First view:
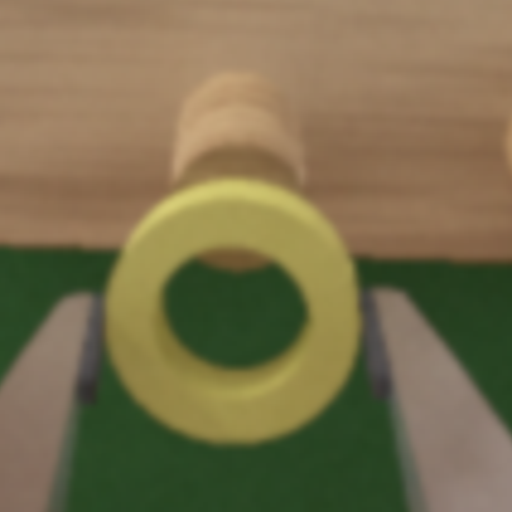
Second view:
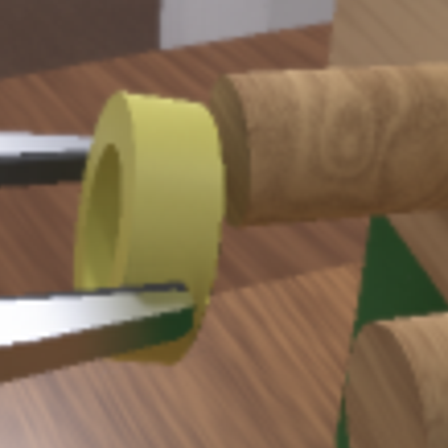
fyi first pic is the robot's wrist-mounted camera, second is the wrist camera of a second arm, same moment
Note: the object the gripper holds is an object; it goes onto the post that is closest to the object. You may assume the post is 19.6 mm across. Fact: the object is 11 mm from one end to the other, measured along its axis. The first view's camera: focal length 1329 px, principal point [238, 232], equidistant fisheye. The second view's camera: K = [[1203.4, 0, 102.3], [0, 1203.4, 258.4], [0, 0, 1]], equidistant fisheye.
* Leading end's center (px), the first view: [236, 299]
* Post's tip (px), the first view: [238, 207]
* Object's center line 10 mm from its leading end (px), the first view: [231, 321]
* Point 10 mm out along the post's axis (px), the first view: [237, 238]
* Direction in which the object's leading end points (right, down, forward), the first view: [0.06, -0.24, 0.97]
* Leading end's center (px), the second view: [182, 234]
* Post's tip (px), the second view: [228, 151]
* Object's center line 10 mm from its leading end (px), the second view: [108, 226]
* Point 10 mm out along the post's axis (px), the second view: [151, 156]
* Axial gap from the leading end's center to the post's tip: 5 mm
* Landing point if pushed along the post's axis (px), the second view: [222, 230]
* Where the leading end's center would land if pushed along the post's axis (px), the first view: [236, 281]

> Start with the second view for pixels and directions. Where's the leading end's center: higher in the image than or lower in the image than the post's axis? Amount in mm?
Lower, 10 mm

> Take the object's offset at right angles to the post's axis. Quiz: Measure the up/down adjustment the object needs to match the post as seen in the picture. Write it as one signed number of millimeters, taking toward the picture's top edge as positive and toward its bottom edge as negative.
+10 mm

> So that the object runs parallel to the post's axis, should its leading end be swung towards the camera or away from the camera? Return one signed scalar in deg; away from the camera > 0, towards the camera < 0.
-3

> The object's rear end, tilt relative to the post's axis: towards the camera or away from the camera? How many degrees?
Towards, 3°

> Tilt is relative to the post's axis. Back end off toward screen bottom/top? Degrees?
Toward screen top, 11°

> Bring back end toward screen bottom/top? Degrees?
Toward screen bottom, 11°

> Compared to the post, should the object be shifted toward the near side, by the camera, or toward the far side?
Toward the near side, 6 mm.

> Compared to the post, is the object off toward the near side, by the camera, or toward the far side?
Toward the far side, 6 mm.

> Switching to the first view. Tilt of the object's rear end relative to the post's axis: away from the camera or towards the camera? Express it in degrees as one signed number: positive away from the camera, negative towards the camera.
-11

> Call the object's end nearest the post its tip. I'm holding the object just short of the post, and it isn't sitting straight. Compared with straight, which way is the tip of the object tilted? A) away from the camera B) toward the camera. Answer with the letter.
A
